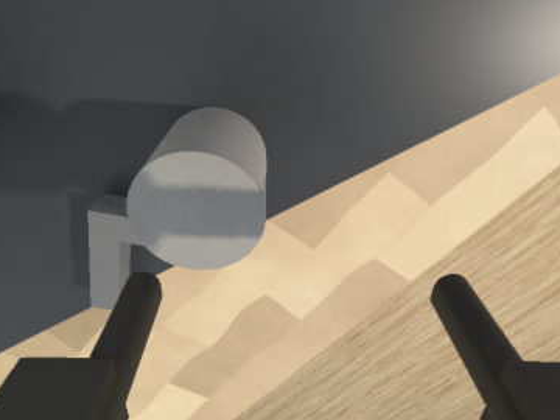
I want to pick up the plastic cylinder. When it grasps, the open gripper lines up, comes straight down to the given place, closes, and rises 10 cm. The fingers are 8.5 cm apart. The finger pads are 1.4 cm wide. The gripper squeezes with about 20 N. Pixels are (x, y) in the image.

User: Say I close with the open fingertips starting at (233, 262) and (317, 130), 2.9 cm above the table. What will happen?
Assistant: It slips out as the fingers close.
